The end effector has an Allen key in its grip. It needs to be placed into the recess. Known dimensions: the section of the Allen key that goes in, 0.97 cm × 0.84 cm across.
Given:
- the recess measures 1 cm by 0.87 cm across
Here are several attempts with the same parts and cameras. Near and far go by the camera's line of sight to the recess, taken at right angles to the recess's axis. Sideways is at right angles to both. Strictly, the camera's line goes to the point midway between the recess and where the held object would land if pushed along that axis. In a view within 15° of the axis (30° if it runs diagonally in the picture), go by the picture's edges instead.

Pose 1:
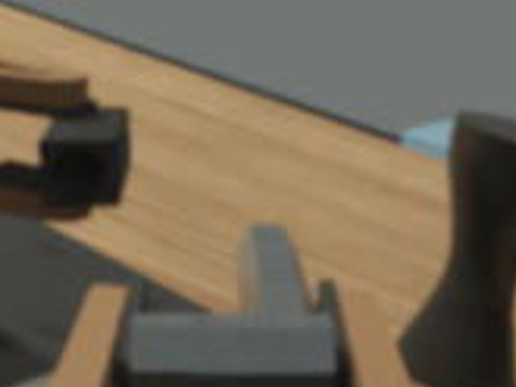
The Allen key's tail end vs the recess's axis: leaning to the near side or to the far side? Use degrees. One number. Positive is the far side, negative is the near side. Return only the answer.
-5

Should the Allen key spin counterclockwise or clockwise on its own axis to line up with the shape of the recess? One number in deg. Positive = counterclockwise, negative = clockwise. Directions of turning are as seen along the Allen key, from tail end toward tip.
1

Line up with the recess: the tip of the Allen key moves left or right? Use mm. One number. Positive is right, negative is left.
-30.7
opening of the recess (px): x=79, y=173

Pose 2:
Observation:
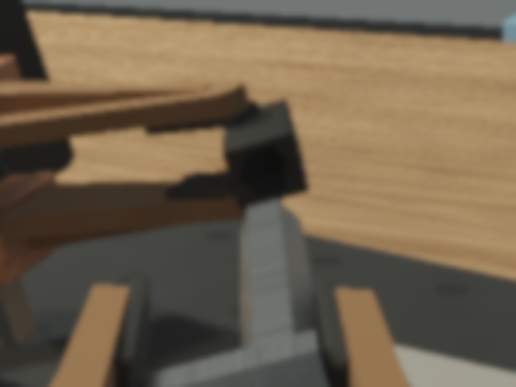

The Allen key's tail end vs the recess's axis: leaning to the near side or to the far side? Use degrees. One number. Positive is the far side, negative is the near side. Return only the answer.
0

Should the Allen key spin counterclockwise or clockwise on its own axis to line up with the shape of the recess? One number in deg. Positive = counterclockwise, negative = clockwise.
0

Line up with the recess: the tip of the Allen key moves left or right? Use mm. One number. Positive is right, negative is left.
0.0
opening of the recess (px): x=265, y=172

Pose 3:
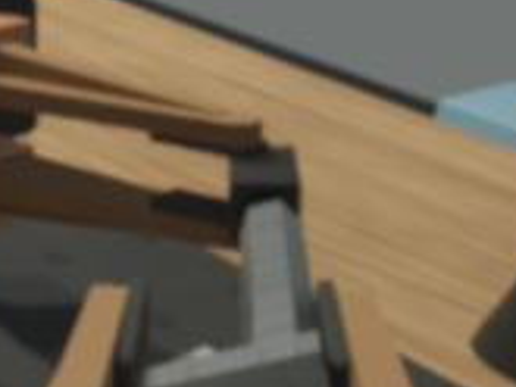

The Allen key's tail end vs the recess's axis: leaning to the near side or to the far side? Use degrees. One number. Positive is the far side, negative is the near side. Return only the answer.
0

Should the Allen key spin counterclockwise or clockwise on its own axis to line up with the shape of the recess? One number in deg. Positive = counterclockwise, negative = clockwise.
-15

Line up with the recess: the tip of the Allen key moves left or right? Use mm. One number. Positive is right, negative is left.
-0.9
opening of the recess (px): x=264, y=213

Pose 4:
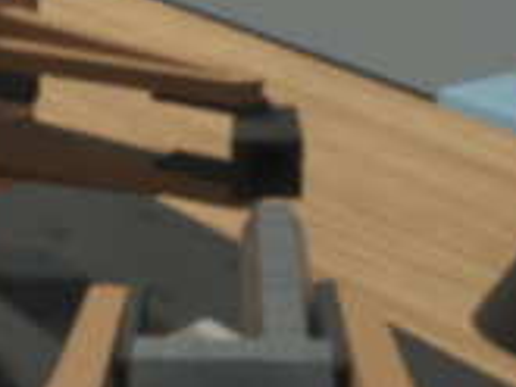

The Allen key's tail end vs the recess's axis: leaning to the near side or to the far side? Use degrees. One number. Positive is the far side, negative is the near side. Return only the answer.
0

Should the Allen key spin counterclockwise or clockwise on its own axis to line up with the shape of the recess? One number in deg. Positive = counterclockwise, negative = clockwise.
0

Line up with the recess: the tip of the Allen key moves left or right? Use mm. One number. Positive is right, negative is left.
0.0
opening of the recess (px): x=267, y=169

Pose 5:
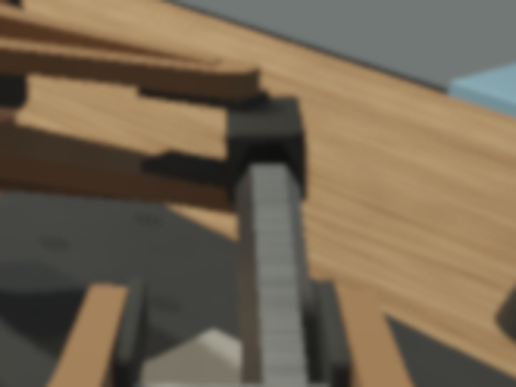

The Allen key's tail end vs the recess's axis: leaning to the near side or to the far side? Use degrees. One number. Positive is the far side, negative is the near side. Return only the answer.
15

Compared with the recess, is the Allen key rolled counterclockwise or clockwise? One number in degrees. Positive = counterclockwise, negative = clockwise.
-2

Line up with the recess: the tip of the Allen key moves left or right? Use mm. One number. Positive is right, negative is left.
0.1
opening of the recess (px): x=266, y=168

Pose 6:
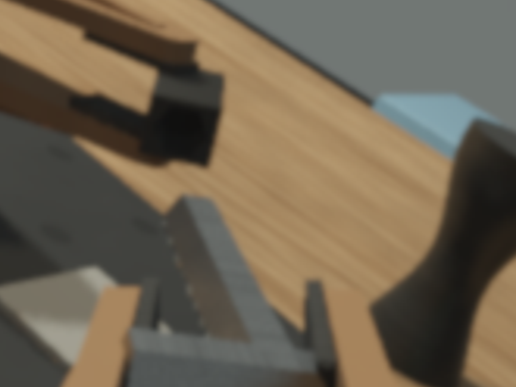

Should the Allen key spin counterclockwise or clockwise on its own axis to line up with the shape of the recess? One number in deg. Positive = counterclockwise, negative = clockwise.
1

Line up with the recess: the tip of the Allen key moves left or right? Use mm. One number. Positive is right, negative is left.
-3.7
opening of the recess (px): x=180, y=131

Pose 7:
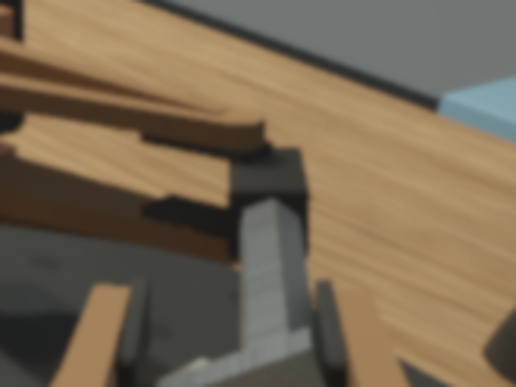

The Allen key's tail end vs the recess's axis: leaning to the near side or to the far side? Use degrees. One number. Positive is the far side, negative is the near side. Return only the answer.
0

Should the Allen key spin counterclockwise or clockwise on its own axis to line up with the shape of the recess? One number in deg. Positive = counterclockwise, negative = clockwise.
-22
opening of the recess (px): x=268, y=225

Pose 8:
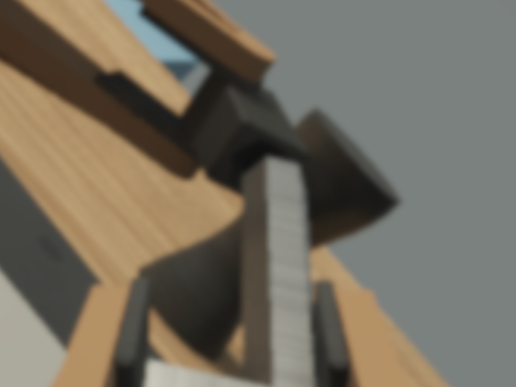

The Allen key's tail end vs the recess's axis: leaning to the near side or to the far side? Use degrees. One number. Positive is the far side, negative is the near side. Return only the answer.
2

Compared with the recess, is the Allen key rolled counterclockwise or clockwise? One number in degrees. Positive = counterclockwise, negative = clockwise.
18

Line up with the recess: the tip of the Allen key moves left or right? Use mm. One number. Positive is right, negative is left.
-1.3
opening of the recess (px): x=257, y=167
